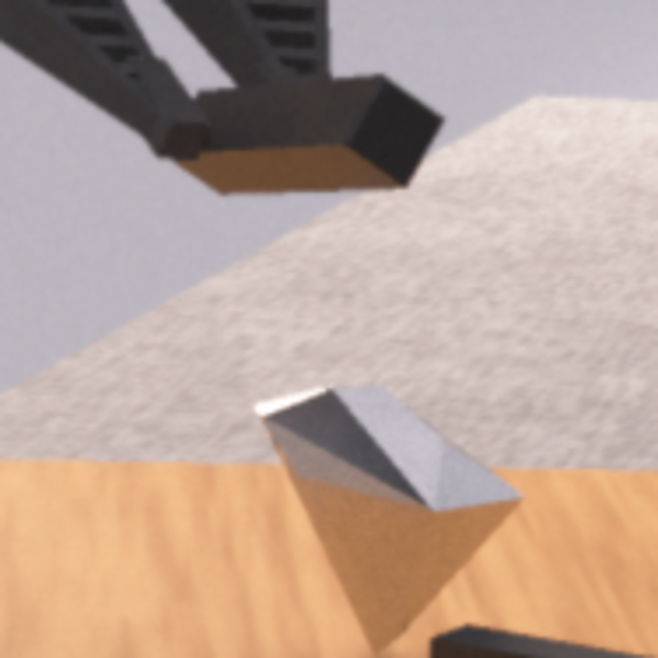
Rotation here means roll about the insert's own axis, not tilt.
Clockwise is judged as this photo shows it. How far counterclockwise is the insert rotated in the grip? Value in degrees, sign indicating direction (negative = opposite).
-29.5
